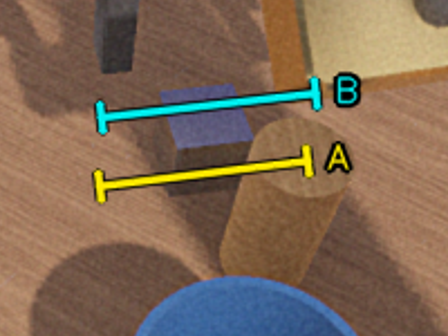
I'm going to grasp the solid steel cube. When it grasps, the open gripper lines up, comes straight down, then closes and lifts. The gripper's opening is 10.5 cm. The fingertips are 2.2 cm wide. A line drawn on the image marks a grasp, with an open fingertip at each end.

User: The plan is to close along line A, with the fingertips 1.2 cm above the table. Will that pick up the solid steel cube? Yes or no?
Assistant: Yes
